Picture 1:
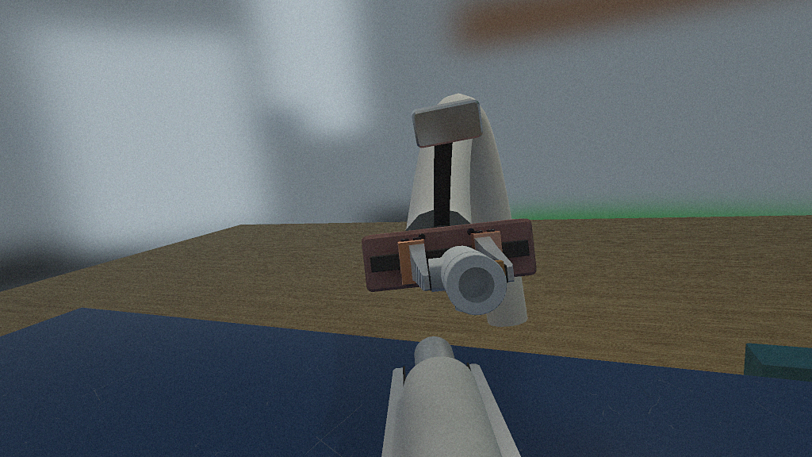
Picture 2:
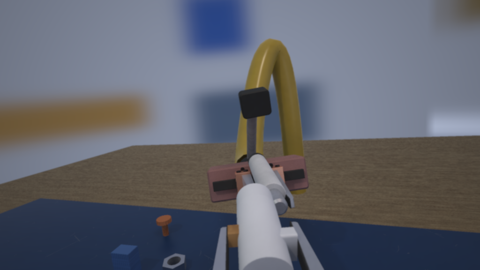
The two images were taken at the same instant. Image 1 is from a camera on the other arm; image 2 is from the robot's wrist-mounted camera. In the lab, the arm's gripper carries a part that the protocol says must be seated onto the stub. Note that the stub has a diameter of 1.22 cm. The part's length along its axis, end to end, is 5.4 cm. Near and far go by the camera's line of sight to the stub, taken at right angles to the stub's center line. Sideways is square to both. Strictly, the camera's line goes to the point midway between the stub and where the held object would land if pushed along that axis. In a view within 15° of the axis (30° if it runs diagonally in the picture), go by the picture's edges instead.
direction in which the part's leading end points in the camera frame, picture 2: [-0.03, -0.33, 0.94]

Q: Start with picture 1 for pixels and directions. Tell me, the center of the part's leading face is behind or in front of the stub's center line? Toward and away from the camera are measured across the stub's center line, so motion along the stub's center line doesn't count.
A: in front
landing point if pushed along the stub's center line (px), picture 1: (485, 300)
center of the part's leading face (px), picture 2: (254, 198)
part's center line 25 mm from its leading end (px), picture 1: (468, 276)

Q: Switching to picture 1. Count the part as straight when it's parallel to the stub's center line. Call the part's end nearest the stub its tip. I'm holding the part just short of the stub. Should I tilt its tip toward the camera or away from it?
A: Away from the camera.

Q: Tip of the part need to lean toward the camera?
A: No

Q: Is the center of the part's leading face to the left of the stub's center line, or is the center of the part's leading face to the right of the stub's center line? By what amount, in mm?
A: 21 mm right
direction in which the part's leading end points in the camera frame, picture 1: [-0.04, 0.01, -1.00]
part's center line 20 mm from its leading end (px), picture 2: (257, 220)
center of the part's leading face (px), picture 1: (476, 285)
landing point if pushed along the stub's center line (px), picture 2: (251, 189)
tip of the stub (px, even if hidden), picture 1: (433, 352)
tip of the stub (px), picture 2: (279, 208)
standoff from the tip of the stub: 15 mm
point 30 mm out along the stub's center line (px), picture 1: (426, 316)
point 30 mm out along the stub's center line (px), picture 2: (291, 232)

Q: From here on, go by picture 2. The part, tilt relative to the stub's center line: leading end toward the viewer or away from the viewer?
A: toward

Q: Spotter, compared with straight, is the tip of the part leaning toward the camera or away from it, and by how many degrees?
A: Toward the camera, 9°
